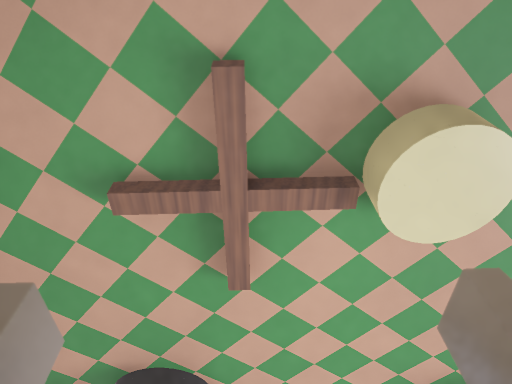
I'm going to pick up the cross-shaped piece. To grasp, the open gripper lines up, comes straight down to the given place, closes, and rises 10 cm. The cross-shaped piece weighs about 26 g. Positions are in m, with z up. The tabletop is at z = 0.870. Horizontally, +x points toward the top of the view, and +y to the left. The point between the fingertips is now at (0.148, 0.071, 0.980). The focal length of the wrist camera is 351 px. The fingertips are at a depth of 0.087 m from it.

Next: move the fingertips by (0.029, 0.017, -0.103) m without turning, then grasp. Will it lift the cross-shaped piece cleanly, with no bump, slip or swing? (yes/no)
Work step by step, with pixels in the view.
Open fingertips: (95, 77) and (317, 72)
Their height above the table: 0.007 m
Way in: clear.
The fingers overlap it by 0.005 m from their tips.
Width at the pads: 0.015 m
Once gripped, the pads press on it head-on.
Weight: about 26 g
Center of mass: (234, 195), 0.063 m horizontally from the middle of where it's gripped
The pads can hold that.
Answer: yes
